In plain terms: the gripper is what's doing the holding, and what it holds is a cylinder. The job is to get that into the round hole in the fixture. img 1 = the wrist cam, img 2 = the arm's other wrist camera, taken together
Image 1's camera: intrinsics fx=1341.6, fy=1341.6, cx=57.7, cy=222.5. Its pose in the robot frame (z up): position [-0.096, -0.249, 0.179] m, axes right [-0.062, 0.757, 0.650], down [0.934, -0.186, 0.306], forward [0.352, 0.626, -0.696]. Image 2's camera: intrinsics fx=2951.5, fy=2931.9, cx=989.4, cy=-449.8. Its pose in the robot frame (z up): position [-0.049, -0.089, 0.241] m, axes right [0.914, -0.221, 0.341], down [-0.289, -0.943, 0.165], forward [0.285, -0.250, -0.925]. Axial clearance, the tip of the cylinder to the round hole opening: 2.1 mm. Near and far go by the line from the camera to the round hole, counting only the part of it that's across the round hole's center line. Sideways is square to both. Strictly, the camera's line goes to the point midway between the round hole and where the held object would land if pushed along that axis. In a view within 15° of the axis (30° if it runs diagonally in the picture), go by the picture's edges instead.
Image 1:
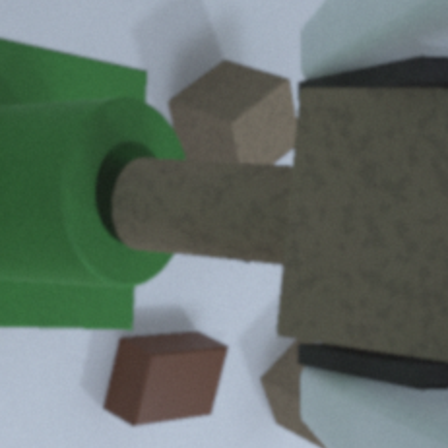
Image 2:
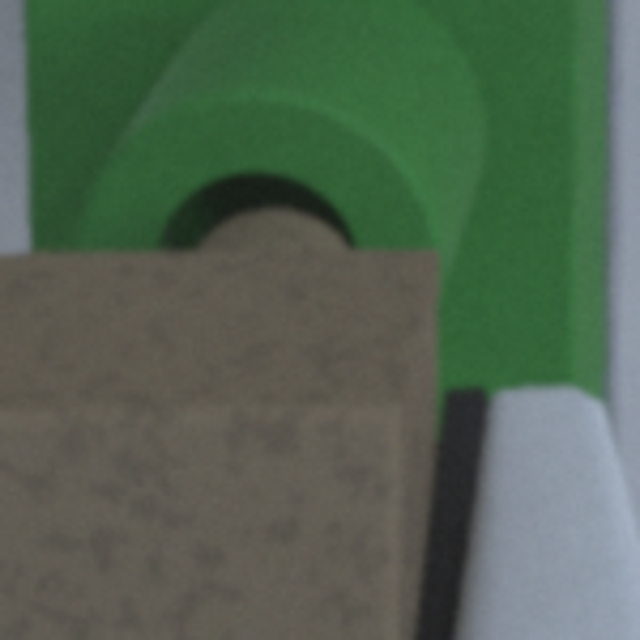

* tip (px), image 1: (141, 203)
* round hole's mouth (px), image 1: (131, 192)
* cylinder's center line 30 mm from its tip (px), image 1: (413, 225)
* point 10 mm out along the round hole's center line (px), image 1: (206, 192)
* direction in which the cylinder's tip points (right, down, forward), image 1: [-0.75, -0.07, 0.66]
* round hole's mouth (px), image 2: (257, 266)
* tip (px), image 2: (272, 294)
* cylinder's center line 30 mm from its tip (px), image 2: (178, 532)
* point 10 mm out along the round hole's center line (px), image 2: (218, 346)
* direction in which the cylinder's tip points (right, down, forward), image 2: [-0.11, -0.09, 0.99]
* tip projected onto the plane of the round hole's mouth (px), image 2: (280, 278)
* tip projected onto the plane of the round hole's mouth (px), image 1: (126, 203)
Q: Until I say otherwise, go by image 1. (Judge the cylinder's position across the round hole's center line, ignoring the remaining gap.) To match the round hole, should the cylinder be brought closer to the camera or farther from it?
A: Farther
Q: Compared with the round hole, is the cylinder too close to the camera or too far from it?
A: Too close
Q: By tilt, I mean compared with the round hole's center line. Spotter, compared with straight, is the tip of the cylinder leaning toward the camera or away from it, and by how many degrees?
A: Toward the camera, 4°
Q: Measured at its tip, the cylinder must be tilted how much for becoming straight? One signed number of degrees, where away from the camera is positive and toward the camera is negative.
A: +4°
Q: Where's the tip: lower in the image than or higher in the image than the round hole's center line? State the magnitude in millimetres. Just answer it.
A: lower, 1 mm
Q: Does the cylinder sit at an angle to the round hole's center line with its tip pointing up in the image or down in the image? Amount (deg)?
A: up, 3°
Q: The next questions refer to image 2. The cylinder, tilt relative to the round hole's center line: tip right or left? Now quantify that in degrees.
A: left, 1°
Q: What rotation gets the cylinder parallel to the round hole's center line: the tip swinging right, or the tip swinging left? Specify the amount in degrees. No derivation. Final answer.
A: right, 1°
